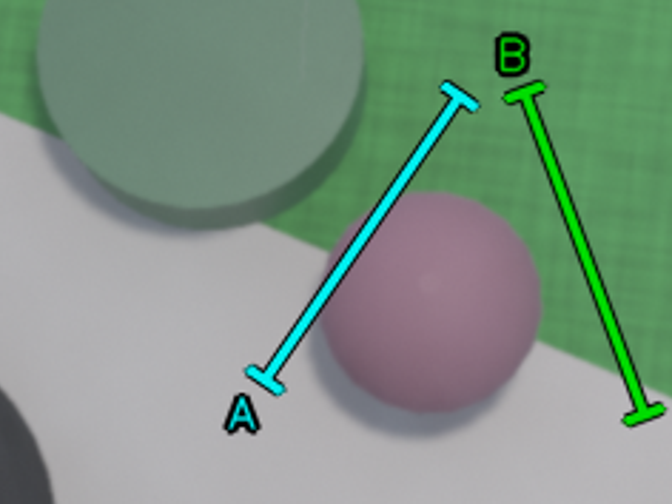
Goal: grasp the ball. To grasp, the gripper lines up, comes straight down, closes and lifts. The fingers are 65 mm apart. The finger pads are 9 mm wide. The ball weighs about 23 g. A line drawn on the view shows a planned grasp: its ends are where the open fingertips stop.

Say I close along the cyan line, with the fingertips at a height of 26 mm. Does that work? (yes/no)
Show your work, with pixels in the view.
Open fingertips: [265, 380] and [459, 96]
Way in: clear.
The fingers overlap it by 12 mm from their tips.
They meet a corner or a slope.
That's too steep for friction to hold.
Answer: no
